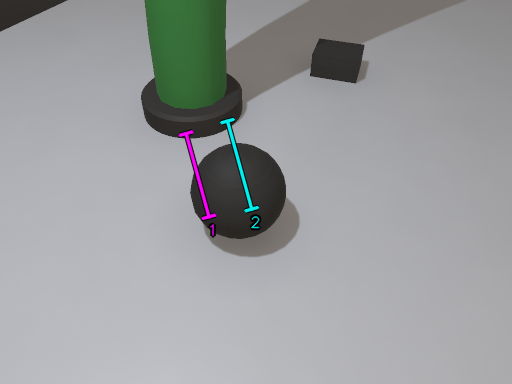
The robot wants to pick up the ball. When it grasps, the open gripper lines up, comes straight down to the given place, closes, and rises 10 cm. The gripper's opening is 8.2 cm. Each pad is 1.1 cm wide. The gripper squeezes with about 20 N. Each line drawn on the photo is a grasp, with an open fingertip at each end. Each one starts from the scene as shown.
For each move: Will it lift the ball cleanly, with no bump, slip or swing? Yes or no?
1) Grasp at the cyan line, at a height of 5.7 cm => No
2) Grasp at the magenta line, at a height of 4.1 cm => No
